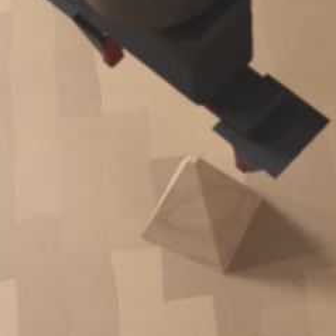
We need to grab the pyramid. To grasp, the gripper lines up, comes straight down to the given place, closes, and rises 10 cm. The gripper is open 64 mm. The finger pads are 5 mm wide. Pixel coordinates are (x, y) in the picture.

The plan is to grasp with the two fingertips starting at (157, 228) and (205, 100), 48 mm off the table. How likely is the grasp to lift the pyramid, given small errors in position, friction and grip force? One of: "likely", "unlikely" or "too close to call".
too close to call
